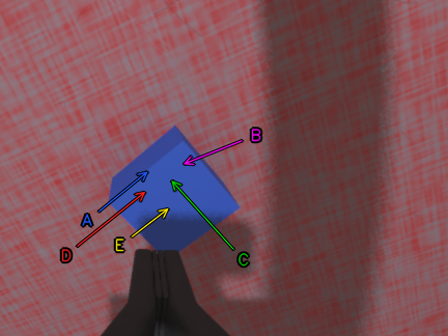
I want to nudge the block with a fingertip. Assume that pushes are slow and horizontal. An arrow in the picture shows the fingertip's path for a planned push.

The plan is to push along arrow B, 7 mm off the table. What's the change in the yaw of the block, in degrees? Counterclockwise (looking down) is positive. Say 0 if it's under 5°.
12

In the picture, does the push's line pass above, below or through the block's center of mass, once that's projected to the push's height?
Above it

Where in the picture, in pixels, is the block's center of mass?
(171, 191)

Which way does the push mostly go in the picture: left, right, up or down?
left

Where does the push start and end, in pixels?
From (241, 140) to (184, 163)
